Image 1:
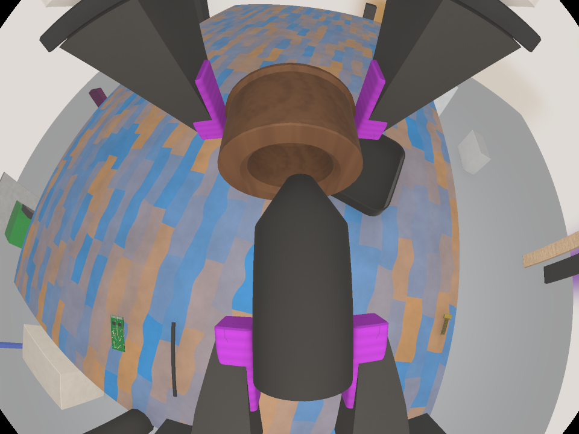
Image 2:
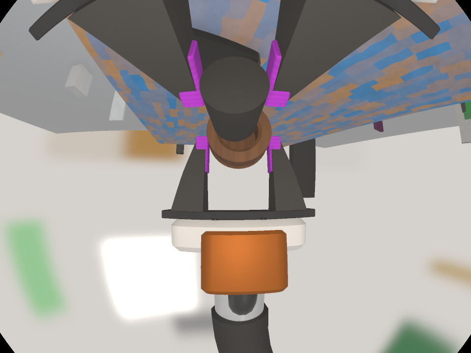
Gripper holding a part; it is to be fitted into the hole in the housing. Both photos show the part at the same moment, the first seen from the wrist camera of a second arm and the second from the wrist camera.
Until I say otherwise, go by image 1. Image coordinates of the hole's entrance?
(290, 173)
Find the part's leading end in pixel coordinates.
(300, 181)
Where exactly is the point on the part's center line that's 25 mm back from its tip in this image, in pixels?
(302, 264)
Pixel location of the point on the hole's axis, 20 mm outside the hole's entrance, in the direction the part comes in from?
(290, 237)
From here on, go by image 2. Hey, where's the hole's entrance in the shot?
(239, 129)
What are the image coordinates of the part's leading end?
(234, 128)
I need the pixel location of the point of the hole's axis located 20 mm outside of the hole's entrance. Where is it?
(240, 118)
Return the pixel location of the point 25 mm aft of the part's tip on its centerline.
(234, 114)
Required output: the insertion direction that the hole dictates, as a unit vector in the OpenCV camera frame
[-0.01, 0.07, 1.00]
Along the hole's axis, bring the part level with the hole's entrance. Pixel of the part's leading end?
(234, 129)
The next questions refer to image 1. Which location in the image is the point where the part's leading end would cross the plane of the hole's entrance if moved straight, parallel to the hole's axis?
(300, 173)
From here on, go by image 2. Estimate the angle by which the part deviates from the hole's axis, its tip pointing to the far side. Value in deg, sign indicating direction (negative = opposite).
2
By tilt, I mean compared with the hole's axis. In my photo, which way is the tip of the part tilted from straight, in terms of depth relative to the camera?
Away from the camera
